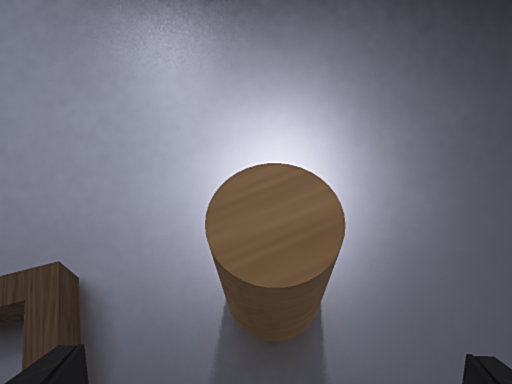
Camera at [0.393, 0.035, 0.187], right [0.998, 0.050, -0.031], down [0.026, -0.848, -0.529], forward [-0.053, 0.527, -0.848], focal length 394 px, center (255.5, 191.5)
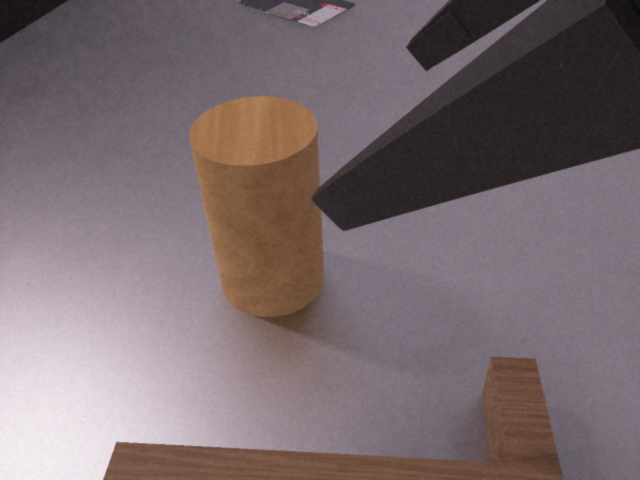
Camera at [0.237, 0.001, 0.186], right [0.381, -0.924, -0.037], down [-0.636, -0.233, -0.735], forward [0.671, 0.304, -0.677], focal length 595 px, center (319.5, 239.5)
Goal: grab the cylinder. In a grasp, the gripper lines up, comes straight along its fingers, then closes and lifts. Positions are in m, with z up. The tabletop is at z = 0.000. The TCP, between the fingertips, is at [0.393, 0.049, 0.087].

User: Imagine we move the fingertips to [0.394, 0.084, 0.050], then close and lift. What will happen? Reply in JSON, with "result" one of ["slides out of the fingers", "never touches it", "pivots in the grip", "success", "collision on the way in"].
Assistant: {"result": "success"}
